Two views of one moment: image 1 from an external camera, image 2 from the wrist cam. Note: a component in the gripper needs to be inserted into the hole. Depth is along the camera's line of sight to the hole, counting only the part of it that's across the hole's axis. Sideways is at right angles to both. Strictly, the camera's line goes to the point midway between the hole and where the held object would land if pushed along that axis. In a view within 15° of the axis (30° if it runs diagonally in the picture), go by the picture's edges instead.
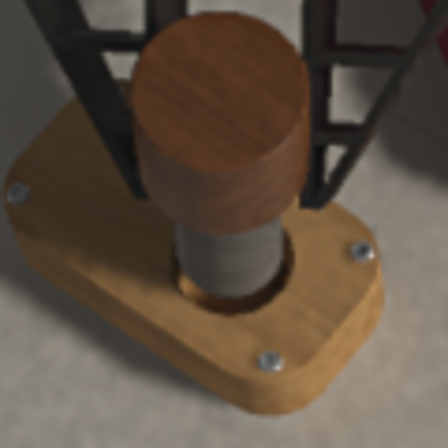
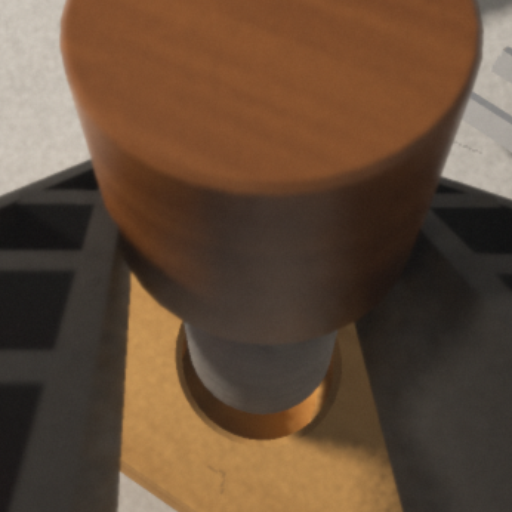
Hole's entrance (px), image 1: x=232, y=260
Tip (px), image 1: x=230, y=249
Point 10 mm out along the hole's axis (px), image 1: x=225, y=233
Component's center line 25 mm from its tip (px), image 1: x=226, y=189
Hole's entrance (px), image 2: x=258, y=355
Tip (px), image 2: x=259, y=338
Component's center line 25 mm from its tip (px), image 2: x=261, y=253
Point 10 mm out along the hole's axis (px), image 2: x=266, y=334
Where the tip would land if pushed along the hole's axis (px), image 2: x=255, y=350
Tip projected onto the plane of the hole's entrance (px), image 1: x=233, y=264
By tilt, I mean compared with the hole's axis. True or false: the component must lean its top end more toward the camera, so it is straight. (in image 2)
True
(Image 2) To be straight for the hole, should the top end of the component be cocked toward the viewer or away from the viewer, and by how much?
Toward the viewer, 2°
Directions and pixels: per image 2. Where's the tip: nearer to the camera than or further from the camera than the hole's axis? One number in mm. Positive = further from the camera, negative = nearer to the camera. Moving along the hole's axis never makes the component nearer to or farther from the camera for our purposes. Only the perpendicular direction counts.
0.4
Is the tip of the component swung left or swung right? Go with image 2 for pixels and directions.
It's swung right.
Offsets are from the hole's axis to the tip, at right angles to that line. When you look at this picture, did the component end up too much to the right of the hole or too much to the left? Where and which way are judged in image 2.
left
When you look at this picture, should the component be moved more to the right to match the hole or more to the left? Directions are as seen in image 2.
right
